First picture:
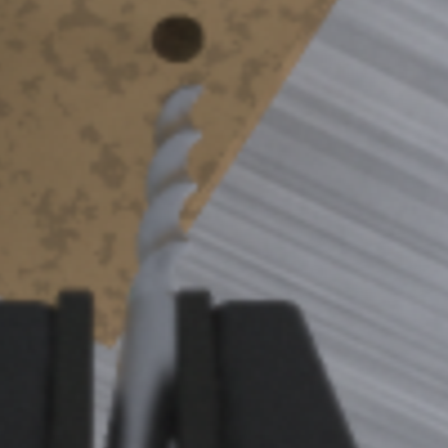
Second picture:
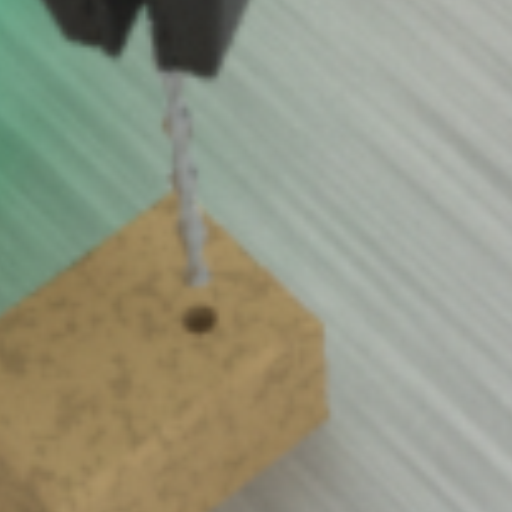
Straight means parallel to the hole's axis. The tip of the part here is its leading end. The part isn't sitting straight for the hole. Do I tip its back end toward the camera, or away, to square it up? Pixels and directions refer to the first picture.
Away
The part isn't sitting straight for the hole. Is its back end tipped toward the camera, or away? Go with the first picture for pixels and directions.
Toward
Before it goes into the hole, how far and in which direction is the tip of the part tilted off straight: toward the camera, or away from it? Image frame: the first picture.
8° away from the camera
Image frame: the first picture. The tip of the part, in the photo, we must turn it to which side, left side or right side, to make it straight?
left
